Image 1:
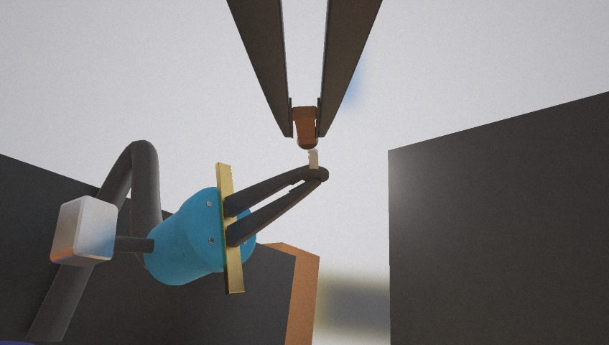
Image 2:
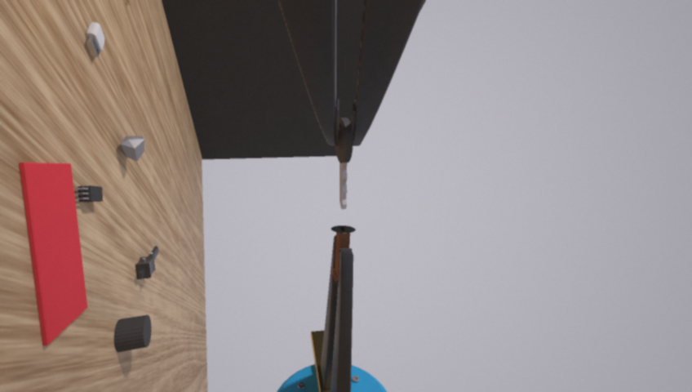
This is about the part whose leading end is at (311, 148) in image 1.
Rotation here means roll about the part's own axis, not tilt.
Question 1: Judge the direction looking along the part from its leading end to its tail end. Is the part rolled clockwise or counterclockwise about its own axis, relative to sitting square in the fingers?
clockwise
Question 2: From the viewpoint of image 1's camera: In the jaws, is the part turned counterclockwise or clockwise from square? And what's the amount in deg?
16° clockwise
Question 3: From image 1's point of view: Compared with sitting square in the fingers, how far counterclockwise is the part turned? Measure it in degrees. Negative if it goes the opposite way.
-16
